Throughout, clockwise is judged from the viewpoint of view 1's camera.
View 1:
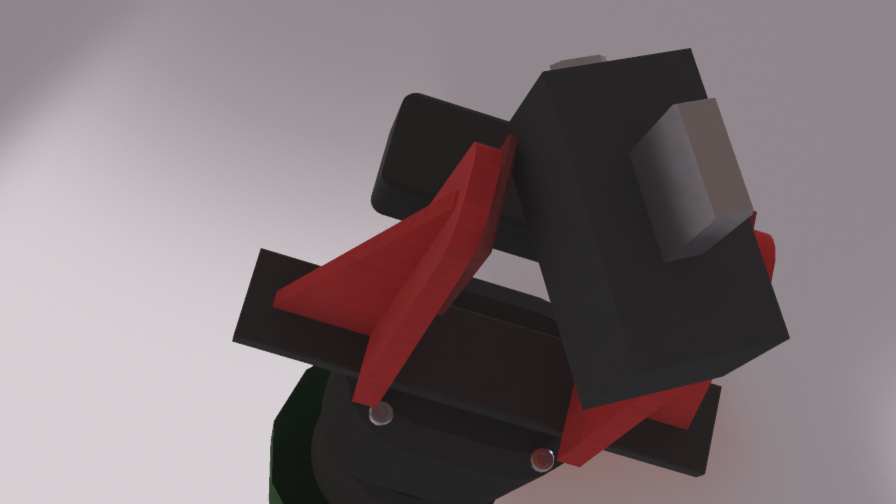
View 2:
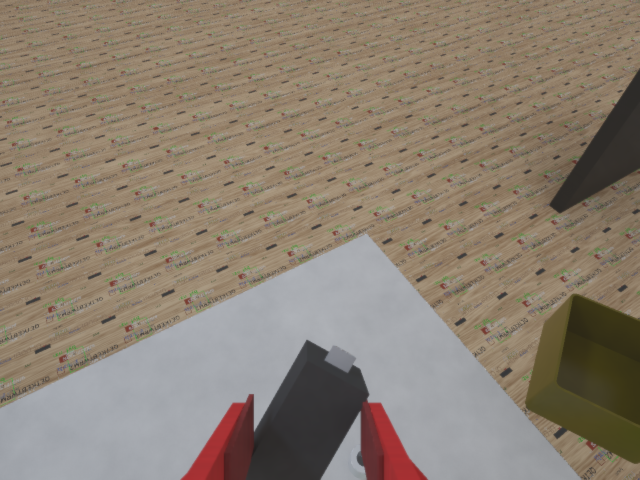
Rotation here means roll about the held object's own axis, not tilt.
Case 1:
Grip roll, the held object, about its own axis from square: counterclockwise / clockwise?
Counterclockwise
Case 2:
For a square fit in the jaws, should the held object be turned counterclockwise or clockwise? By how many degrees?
30° clockwise
